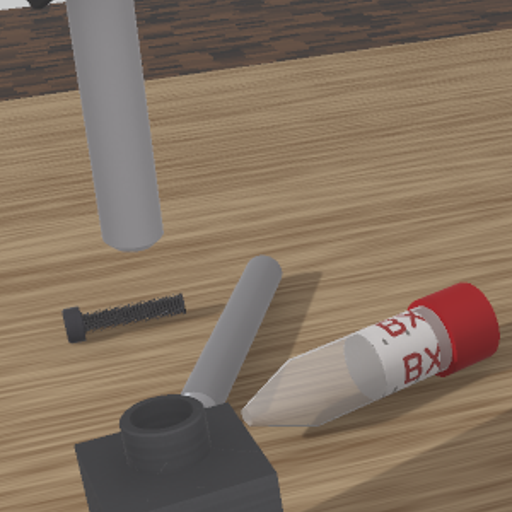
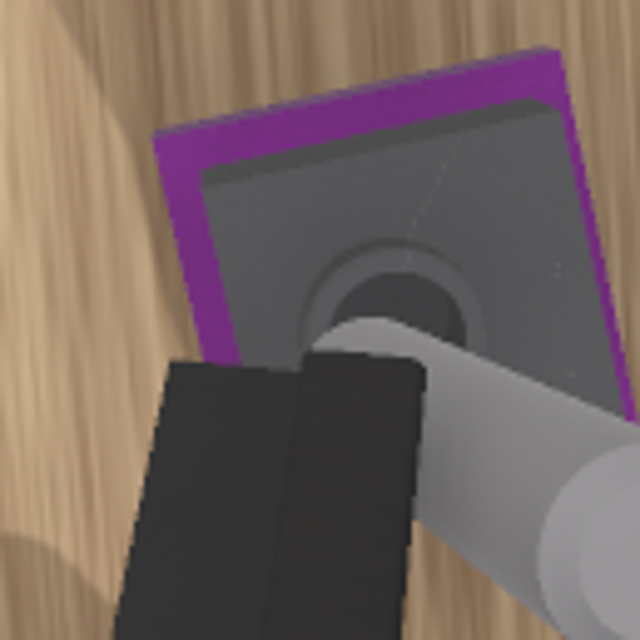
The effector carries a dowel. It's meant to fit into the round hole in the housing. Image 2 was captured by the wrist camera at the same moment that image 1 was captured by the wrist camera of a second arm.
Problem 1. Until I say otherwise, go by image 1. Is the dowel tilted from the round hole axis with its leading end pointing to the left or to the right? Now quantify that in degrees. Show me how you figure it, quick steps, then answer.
Leading end at (134, 242)
30 mm back along its center line: (110, 74)
If it were straight, that would be at (100, 69)
The difference has a component of 8.9 px to the right
At about 6.52 px/mm, that's 8.9 / 6.52 = 1.4 mm
Its rear end leans asin(1.4 / 30) = 3° that way, so its leading end points to the left
Final answer: Left, 3°

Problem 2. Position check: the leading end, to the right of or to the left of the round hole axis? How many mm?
Right, 1.1 mm

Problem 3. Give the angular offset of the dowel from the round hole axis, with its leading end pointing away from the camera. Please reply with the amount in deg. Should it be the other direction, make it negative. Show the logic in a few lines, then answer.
Leading end at (134, 242)
30 mm back along its center line: (110, 74)
If it were straight, that would be at (100, 69)
The difference has a component of 4.9 px nearer to the camera
At about 1.65 px/mm, that's 4.9 / 1.65 = 3.0 mm
Its rear end leans asin(3.0 / 30) = 6° that way, so its leading end points further from the camera
Final answer: 6

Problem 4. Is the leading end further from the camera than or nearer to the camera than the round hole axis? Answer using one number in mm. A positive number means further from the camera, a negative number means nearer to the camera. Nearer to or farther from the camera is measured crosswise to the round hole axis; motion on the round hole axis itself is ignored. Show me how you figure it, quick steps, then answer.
Leading end at (134, 242), round hole at (161, 413)
Gap along the axis ≈ 31.0 mm
Pushed straight in, it lands at (165, 401)
Its miss has a component of 10.9 px further from the camera
Scale that way ≈ 2.61 px/mm
Offset = 10.9 / 2.61 = 4.2 mm
Final answer: 4.2
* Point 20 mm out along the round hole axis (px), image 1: (141, 311)
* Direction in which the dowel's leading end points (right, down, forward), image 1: [-0.03, 0.86, 0.52]
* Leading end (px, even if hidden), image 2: (367, 388)
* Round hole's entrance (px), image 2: (397, 341)
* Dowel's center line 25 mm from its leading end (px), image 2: (431, 426)
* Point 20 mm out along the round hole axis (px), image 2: (417, 376)
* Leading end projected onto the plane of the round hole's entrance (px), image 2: (344, 331)
